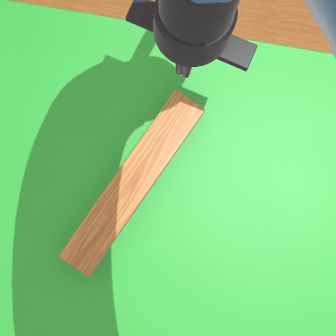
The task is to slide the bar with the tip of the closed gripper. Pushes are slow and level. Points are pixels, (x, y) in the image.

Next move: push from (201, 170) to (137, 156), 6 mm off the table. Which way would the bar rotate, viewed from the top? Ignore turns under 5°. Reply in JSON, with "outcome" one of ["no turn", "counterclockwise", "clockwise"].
{"outcome": "counterclockwise"}
